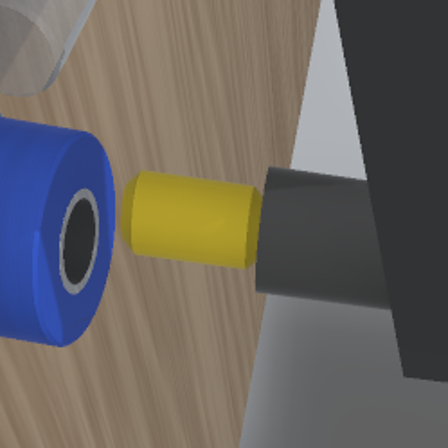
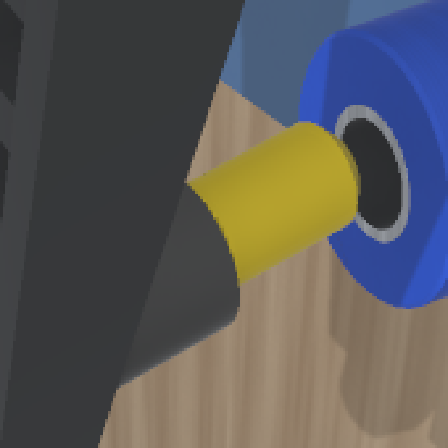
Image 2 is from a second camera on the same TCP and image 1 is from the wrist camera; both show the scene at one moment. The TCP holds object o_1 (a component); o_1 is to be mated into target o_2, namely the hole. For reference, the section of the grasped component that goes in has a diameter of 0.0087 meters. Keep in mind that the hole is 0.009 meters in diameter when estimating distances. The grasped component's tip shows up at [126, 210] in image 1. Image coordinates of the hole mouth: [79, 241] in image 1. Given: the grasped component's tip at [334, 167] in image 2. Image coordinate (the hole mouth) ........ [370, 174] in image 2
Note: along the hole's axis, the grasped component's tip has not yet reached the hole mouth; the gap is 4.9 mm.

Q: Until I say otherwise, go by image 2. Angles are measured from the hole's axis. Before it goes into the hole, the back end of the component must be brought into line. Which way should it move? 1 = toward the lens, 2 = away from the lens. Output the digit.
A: 2
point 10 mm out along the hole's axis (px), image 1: [173, 258]
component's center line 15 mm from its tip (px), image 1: [272, 231]
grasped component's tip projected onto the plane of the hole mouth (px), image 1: [79, 202]

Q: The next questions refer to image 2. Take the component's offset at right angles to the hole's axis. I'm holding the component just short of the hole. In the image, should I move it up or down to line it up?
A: down

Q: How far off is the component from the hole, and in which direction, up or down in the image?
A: 1 mm up
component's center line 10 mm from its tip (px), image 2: [229, 225]
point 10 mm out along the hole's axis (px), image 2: [260, 213]
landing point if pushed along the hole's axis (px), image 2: [389, 148]

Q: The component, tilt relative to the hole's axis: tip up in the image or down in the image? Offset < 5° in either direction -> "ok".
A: up

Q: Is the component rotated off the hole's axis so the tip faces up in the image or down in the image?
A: up

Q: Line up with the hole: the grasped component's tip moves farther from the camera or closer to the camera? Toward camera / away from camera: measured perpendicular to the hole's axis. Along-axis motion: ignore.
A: farther

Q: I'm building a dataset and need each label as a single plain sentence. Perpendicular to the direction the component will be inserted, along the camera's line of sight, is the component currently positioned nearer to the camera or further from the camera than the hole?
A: It is positioned nearer to the camera.
